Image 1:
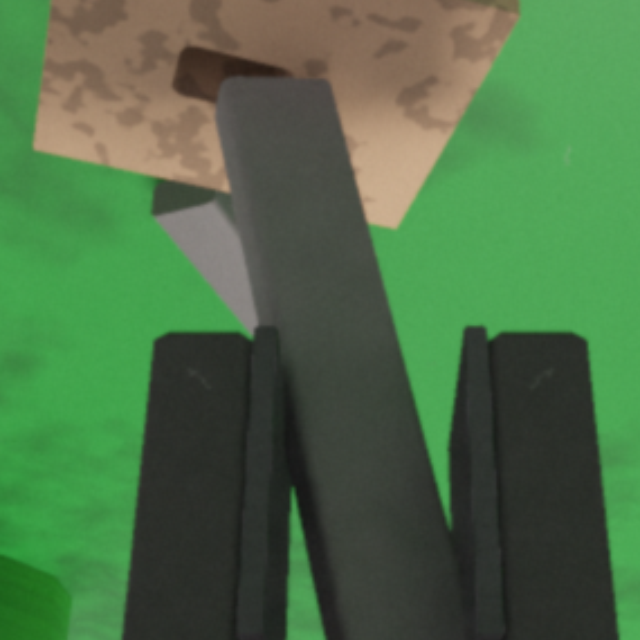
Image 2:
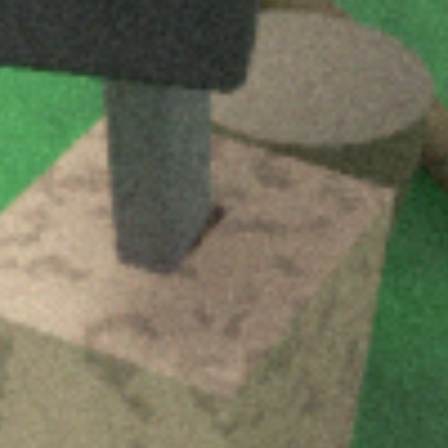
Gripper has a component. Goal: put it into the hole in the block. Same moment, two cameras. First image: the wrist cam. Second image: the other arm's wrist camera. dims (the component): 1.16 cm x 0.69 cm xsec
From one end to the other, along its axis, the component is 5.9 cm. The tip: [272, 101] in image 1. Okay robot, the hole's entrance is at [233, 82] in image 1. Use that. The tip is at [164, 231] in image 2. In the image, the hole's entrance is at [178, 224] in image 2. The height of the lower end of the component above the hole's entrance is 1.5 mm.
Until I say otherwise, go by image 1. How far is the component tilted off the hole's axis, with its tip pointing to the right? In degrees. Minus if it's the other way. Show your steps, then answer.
Tip at [272, 101]
50 mm back along its center line: [381, 558]
If it were straight, that would be at [247, 556]
The difference has a component of 136.7 px to the right
At about 11.89 px/mm, that's 136.7 / 11.89 = 11.5 mm
Its tail end leans asin(11.5 / 50) = 13° that way, so its tip points to the left
Answer: -13
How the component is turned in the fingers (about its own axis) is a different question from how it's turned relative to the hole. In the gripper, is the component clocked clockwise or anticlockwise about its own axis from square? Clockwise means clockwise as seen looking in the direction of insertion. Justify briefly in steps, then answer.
Across its tip, its midline runs from [217, 100] to [326, 102]
Square in the fingers, that would run from [217, 111] to [327, 91]
So it's rolled about 16° clockwise
Answer: clockwise
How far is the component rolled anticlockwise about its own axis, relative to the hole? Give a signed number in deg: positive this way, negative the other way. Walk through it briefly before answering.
Across its tip, its midline runs from [217, 100] to [326, 102]
Matched to the hole, that would run from [217, 98] to [325, 104]
So it's rolled about 3° anticlockwise
Answer: +3
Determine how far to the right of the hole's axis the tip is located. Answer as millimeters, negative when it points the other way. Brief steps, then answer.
Tip at [272, 101], hole at [233, 82]
Gap along the axis ≈ 1.5 mm
Pushed straight in, it lands at [273, 90]
Its miss has a component of 40.5 px to the right
Scale that way ≈ 9.78 px/mm
Offset = 40.5 / 9.78 = 4.1 mm
Answer: +4.1
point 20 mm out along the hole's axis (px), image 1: [221, 239]
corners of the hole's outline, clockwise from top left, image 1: [182, 42], [298, 71], [280, 119], [169, 92]
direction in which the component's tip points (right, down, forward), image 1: [-0.22, -0.90, 0.38]
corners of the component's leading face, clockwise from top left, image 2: [156, 186], [216, 202], [172, 278], [111, 261]
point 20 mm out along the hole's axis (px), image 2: [193, 55]
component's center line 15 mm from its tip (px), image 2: [158, 124]
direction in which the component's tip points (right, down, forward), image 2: [0.09, 0.58, 0.81]
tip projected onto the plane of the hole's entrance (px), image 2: [163, 244]
